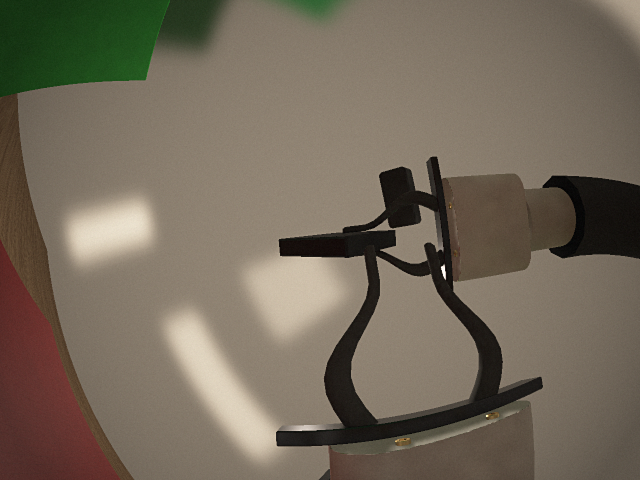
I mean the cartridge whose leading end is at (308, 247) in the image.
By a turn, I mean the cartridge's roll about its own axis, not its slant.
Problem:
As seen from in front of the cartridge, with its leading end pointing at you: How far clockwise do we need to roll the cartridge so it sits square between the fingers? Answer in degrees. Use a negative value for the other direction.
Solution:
-4
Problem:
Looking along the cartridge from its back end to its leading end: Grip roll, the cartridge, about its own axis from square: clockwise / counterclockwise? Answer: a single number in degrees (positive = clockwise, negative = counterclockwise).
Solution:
-4
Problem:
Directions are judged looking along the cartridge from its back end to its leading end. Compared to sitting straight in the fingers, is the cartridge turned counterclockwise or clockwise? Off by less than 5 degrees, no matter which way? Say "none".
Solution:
none
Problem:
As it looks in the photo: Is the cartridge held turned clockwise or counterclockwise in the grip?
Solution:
Clockwise
